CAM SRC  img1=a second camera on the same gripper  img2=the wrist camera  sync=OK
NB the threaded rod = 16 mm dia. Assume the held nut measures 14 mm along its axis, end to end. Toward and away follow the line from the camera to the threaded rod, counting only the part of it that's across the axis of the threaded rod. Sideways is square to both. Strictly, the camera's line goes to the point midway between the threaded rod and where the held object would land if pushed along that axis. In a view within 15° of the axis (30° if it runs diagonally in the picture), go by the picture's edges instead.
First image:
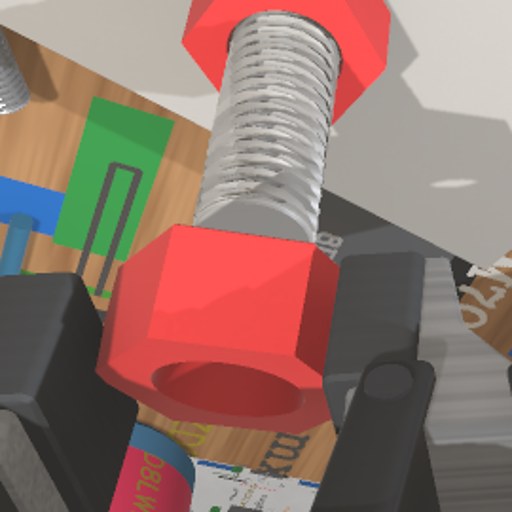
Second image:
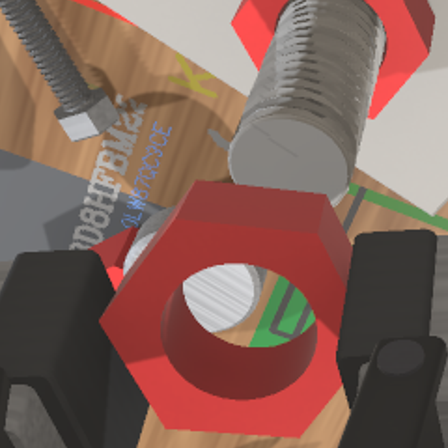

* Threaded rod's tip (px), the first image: (252, 242)
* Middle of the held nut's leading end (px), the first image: (250, 282)
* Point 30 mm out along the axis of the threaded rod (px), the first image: (218, 437)
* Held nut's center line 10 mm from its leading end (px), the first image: (234, 361)
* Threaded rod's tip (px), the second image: (289, 169)
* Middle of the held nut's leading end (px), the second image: (255, 285)
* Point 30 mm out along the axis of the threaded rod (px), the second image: (242, 317)
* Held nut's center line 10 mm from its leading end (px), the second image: (244, 319)
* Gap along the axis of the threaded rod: 13.7 mm
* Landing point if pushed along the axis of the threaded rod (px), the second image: (275, 221)
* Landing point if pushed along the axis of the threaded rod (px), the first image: (265, 198)
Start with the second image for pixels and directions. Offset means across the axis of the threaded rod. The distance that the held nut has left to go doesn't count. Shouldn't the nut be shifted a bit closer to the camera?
Yes
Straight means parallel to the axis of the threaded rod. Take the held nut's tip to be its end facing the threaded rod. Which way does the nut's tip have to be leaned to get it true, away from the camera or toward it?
Toward
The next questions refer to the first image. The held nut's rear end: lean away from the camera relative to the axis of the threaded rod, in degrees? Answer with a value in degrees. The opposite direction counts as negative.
+15
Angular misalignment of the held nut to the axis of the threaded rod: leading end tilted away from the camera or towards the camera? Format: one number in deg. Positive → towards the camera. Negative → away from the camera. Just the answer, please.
+15
